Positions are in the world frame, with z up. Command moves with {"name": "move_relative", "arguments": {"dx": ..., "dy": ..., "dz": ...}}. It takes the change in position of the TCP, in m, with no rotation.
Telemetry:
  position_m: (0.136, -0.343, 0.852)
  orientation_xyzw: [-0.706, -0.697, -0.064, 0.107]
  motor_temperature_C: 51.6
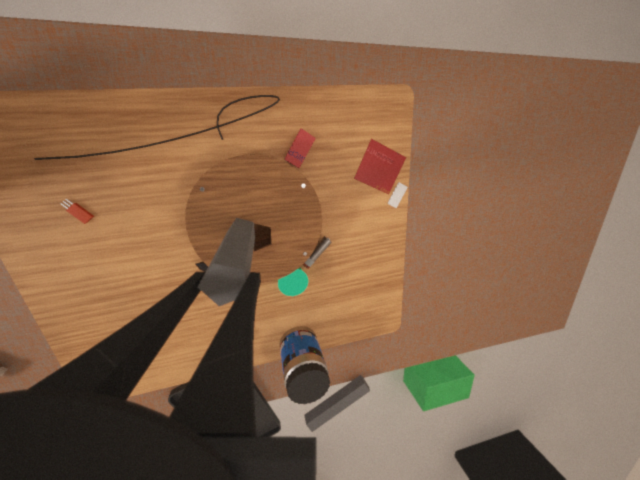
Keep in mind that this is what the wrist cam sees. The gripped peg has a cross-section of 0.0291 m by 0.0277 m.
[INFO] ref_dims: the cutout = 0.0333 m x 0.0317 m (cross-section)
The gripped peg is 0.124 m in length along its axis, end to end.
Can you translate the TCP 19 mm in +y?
{"name": "move_relative", "arguments": {"dx": 0.000, "dy": 0.019, "dz": 0.000}}
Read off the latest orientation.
[-0.706, -0.697, -0.064, 0.107]
